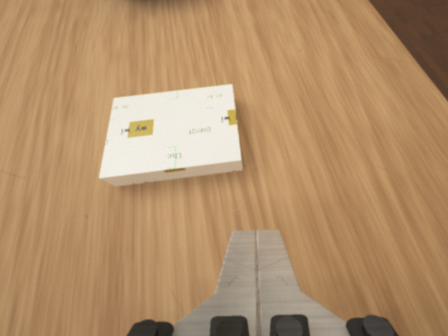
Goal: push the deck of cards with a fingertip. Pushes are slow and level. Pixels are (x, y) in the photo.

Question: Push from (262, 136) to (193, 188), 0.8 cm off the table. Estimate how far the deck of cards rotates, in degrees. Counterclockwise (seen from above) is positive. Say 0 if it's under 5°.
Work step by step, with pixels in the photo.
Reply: In the photo, it goes mostly left.
The center of mass is at (176, 133).
The push's line passes below the center of mass.
Pushing left, below the center of mass, turns it clockwise.
Answer: -41
